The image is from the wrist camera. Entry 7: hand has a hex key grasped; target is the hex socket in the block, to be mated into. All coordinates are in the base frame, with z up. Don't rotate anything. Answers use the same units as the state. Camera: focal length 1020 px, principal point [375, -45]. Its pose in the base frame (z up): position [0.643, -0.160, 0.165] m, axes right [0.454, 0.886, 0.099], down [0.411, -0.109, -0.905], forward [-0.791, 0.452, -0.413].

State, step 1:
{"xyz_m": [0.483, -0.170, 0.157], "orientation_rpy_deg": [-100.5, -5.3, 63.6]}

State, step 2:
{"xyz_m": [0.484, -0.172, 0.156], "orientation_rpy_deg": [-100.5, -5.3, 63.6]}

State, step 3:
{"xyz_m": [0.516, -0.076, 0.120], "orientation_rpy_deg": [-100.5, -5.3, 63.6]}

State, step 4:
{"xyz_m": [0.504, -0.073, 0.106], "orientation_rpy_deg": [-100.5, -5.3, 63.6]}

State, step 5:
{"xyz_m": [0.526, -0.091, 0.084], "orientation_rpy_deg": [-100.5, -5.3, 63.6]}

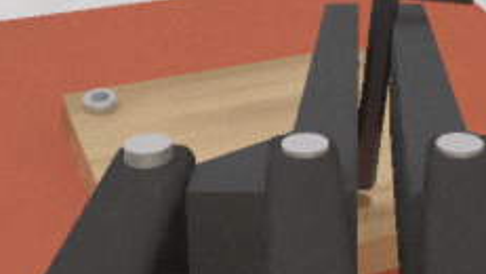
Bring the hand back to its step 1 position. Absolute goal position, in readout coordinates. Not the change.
[0.483, -0.170, 0.157]
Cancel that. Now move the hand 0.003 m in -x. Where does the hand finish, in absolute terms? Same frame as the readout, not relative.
[0.523, -0.091, 0.084]
